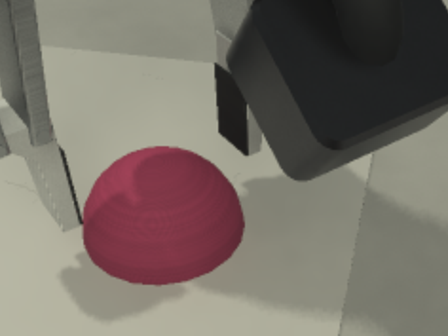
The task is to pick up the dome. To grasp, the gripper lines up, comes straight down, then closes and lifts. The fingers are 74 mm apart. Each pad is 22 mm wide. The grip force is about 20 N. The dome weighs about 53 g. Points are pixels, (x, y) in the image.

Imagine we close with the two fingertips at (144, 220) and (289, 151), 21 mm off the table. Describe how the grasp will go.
A finger hits the dome on the way in.
